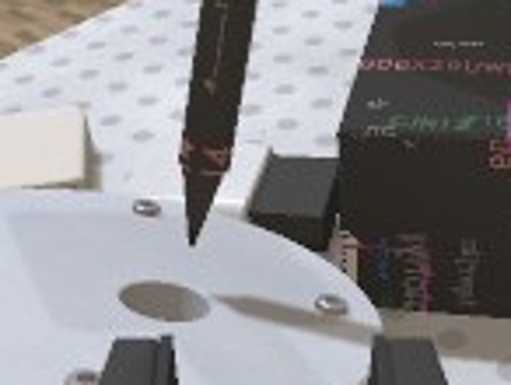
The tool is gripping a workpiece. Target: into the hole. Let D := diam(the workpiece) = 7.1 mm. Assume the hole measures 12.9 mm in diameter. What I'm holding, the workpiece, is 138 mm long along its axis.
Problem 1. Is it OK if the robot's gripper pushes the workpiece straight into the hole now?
No. Move the workpiece 2.4 mm left and 4.4 mm to the near side. Then guide it straight in.
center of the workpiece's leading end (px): (191, 246)
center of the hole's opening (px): (166, 299)
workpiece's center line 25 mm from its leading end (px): (218, 69)
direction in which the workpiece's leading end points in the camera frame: [-0.18, 0.89, 0.43]
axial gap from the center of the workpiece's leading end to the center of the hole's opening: 6.8 mm
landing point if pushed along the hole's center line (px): (184, 289)
